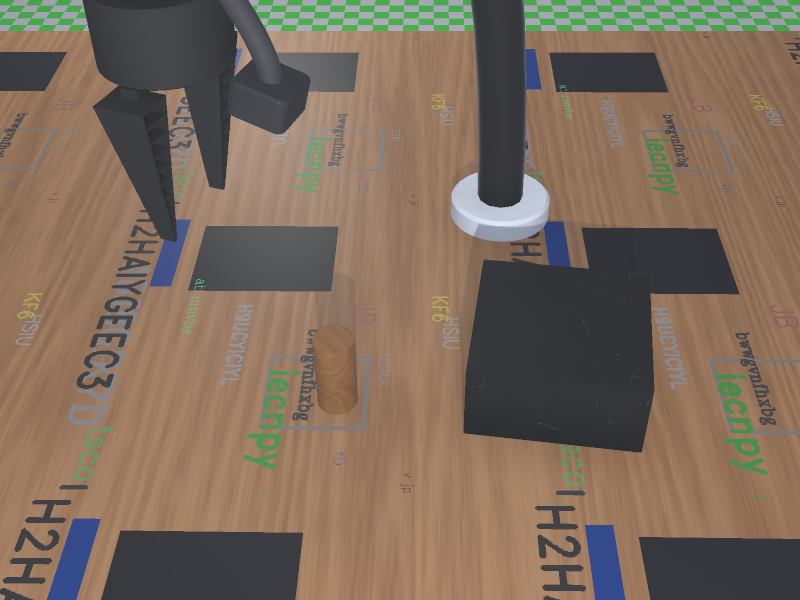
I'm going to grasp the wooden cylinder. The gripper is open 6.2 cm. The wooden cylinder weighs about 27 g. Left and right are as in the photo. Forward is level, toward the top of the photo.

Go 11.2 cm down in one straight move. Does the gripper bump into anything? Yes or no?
No
